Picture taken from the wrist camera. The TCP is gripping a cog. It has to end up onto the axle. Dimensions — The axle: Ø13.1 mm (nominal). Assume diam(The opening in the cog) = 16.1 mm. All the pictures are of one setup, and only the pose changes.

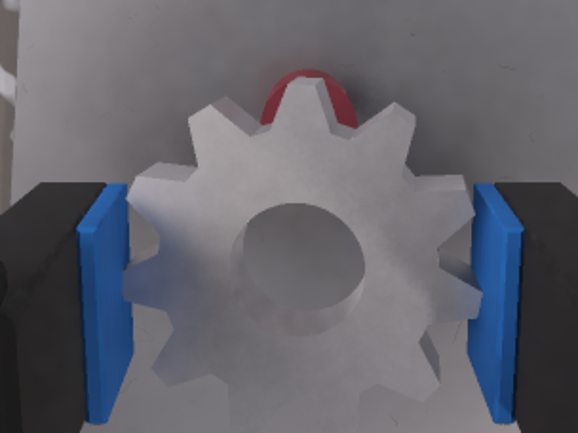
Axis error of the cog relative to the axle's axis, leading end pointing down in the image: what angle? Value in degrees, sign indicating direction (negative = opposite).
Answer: 0
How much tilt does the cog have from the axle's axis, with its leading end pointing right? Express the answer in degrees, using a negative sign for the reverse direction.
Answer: 6
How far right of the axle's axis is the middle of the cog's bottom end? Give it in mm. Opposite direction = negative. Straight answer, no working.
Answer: -0.5
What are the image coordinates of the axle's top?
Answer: [309, 126]
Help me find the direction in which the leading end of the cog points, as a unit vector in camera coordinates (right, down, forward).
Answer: [0.10, -0.20, 0.97]
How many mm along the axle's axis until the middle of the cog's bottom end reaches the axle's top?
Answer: Can't tell exactly when looking along the axis: probably 2 to 19 mm. A side view would settle it.

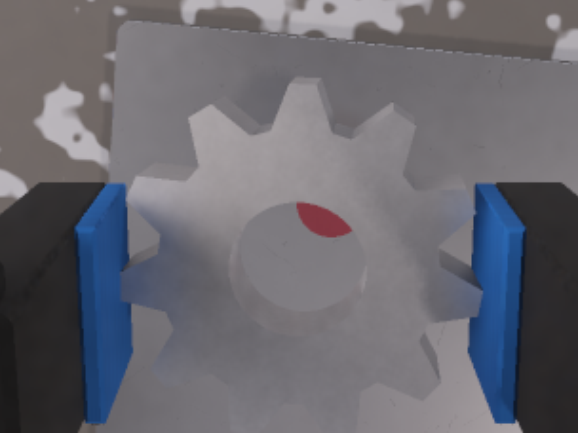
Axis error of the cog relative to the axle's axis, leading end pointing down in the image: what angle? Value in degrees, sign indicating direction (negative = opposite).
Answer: 5
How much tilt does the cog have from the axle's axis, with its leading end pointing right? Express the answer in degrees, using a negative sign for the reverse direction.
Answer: 4
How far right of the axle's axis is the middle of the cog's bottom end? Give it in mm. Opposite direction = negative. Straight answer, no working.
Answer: -5.4
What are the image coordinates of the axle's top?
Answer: [331, 203]
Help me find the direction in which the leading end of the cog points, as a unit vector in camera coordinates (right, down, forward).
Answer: [0.07, -0.20, 0.98]
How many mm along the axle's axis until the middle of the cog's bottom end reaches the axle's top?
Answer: 69.2 mm
